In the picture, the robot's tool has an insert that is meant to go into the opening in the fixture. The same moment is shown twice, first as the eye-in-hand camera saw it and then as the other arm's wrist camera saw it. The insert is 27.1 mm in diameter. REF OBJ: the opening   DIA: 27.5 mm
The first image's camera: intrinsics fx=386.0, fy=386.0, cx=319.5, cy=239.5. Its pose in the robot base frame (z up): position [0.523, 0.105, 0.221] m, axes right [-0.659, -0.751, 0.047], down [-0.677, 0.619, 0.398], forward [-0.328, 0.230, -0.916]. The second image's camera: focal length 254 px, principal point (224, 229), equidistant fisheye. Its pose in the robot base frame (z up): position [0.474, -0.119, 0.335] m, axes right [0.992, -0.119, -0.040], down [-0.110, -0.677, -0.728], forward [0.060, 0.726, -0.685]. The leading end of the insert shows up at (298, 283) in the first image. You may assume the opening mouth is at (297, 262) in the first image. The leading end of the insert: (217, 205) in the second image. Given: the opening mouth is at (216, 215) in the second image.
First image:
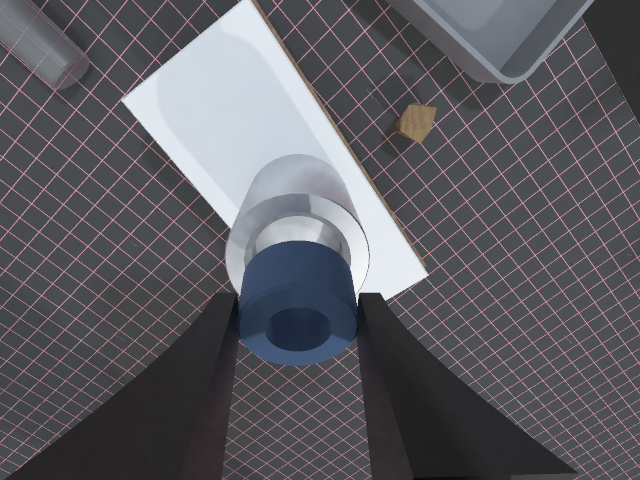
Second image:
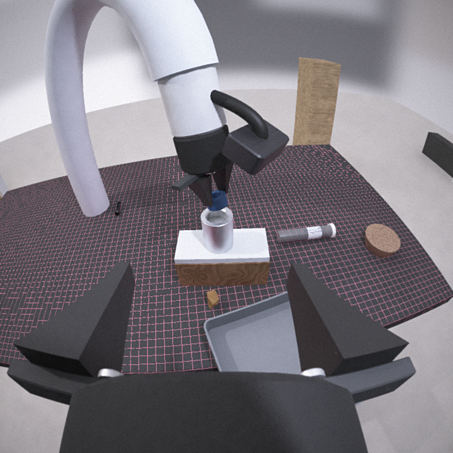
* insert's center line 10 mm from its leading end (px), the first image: (298, 314)
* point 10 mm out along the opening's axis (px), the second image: (216, 209)
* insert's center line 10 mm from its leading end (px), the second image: (215, 198)
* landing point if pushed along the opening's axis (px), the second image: (218, 216)
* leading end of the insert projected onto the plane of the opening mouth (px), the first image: (298, 252)
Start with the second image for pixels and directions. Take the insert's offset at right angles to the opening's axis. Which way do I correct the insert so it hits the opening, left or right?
left
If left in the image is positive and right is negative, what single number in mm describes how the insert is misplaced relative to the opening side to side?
-2.4 mm
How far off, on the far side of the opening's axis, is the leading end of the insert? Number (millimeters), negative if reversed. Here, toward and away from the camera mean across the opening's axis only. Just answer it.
-2.2
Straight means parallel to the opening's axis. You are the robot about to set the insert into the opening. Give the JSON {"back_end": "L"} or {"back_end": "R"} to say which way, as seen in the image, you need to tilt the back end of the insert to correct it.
{"back_end": "R"}
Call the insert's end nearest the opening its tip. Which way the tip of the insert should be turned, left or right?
It should be turned to the left.
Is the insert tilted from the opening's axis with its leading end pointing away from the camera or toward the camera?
toward
